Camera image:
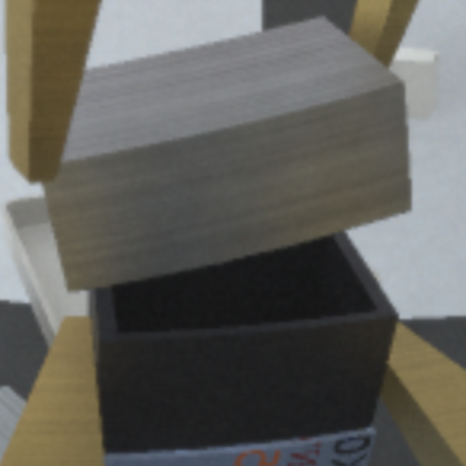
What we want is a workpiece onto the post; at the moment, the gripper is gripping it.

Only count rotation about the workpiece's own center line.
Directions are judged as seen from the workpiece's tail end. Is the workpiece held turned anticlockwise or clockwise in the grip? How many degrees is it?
33.4° clockwise
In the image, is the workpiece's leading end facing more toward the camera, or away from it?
away
